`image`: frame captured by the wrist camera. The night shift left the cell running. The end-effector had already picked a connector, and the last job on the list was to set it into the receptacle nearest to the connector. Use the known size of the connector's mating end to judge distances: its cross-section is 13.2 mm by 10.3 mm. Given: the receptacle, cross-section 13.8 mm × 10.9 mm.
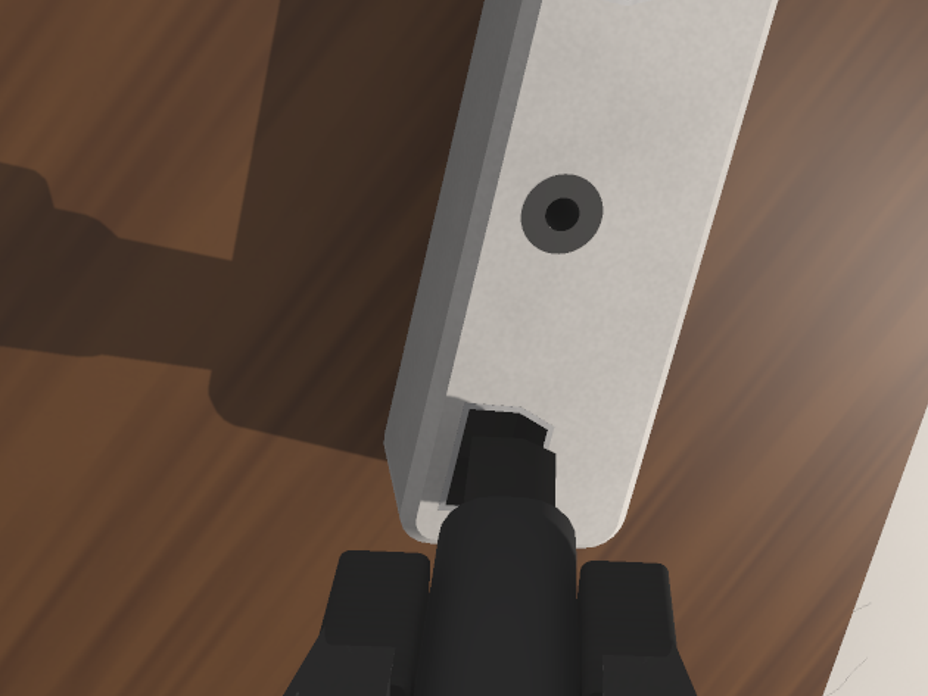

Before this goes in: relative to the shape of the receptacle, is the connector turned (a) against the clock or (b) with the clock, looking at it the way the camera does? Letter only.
a
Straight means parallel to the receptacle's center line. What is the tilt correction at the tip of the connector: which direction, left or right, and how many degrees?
Left, 17°
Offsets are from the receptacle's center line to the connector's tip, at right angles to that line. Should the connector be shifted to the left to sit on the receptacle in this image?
Yes
